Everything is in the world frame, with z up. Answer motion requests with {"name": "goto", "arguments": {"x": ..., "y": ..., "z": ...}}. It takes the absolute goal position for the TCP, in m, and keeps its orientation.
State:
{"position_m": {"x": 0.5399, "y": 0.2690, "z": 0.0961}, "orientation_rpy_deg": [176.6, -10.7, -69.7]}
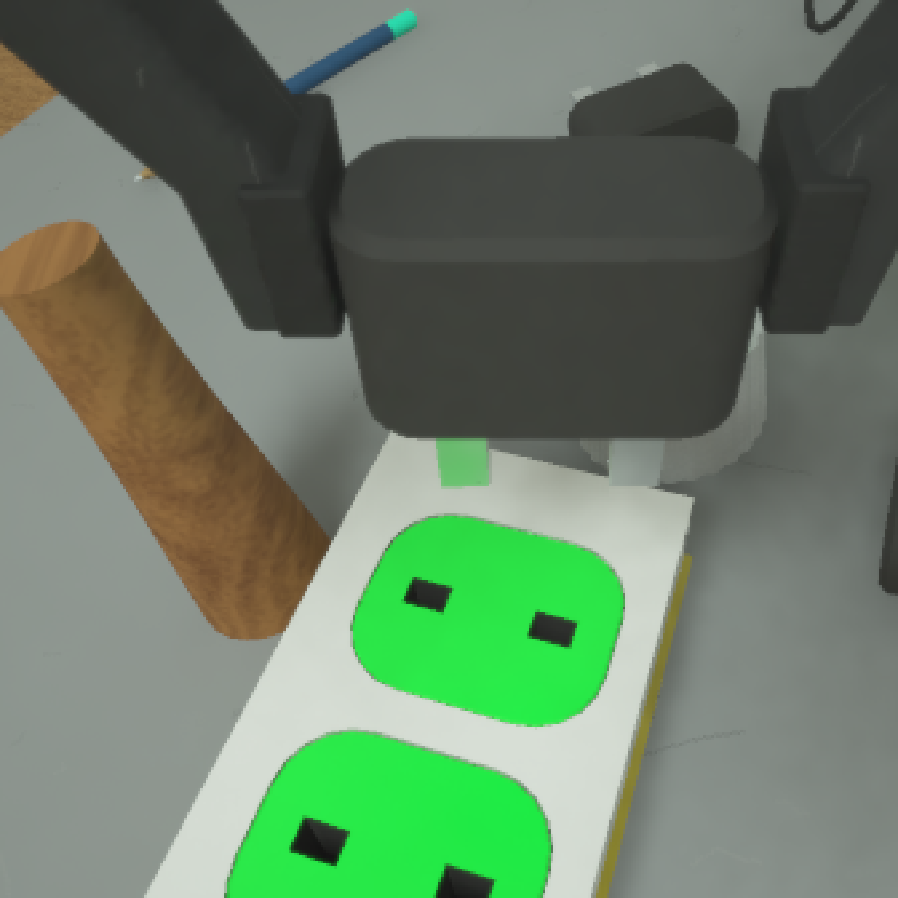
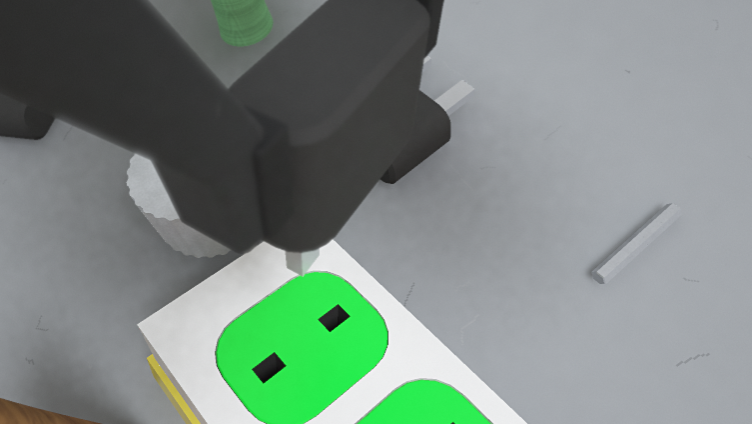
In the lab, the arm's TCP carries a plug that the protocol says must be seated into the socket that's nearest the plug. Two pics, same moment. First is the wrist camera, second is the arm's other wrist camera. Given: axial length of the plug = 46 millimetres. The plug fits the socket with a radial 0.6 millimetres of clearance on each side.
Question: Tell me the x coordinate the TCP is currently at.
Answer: 0.5399 m
